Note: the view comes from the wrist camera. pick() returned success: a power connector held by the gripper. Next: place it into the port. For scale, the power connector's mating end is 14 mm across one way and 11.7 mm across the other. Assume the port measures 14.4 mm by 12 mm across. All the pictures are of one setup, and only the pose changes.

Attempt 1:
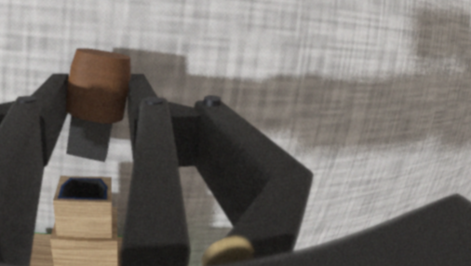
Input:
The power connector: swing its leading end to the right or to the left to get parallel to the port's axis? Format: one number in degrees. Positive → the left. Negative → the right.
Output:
-9

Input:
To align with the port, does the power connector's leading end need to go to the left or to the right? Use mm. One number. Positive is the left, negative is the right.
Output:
2.1

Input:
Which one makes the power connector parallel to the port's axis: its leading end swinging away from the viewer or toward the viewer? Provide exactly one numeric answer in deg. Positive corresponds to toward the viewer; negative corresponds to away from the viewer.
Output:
-1

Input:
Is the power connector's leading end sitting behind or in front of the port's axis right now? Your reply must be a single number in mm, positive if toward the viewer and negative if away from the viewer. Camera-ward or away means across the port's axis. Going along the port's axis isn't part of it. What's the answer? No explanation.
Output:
-10.4

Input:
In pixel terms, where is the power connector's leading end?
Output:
[88, 152]

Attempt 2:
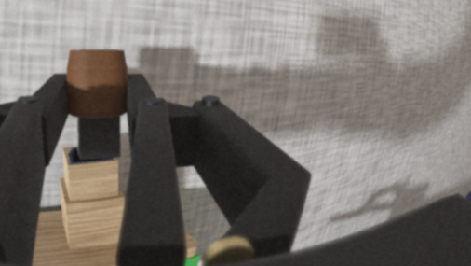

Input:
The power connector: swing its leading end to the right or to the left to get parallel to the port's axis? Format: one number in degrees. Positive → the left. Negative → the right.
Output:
0

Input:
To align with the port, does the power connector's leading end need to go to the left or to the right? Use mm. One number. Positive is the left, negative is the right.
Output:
3.3

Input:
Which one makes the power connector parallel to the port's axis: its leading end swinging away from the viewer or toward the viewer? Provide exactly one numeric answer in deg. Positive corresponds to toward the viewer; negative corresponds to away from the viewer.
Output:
-7

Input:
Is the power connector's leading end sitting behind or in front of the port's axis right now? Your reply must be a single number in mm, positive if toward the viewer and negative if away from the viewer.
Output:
10.9

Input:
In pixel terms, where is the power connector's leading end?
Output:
[97, 153]

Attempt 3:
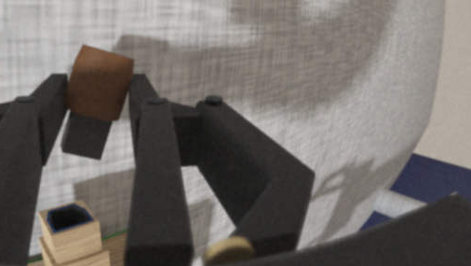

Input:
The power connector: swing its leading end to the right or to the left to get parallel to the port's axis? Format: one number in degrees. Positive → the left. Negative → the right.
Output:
-21

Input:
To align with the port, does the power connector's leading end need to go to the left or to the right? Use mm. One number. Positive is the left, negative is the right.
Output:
7.2

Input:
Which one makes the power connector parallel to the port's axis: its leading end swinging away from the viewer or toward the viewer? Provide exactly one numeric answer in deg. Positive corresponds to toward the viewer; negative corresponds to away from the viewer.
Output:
-7

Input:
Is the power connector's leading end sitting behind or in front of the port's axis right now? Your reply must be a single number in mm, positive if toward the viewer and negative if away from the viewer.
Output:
-2.0

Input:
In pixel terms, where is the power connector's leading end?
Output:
[78, 150]
